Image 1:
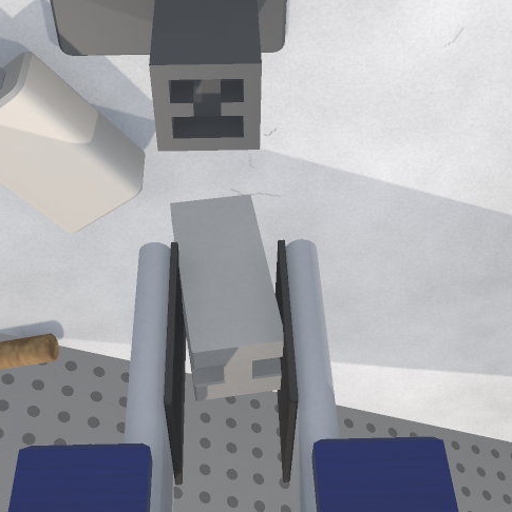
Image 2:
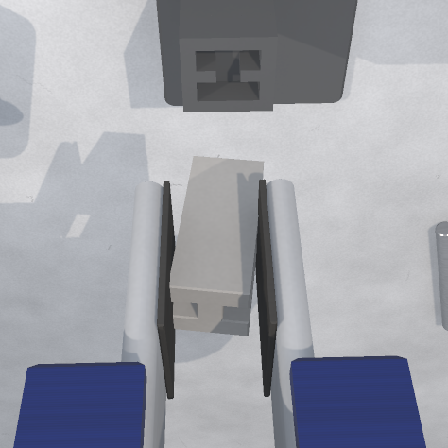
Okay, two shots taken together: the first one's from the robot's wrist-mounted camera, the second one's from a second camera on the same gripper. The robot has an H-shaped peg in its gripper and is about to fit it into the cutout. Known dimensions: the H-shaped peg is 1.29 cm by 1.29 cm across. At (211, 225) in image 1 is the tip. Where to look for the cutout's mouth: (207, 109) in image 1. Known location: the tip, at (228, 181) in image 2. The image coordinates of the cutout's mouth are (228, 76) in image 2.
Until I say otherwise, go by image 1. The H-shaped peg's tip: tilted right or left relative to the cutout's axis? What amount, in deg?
left, 8 degrees

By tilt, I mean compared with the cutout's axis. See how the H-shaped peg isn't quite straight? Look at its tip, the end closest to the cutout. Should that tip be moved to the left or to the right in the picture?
Right

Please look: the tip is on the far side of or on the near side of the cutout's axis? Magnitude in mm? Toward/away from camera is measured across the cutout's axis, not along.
0 mm

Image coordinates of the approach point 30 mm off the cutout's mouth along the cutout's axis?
(206, 222)

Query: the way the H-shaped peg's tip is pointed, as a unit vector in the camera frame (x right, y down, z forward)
[-0.16, -0.74, 0.65]

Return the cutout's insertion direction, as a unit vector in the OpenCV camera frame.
[-0.02, -0.75, 0.66]

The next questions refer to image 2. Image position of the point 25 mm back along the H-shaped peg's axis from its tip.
(212, 292)

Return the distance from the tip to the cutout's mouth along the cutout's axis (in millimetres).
31 mm

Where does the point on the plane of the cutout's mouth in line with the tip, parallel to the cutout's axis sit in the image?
(224, 76)

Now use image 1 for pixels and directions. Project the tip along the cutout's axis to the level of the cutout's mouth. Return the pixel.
(211, 109)

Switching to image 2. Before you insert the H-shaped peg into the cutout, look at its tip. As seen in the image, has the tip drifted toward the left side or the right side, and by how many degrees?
The right side, 8 degrees

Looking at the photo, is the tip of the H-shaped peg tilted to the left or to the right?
To the right.
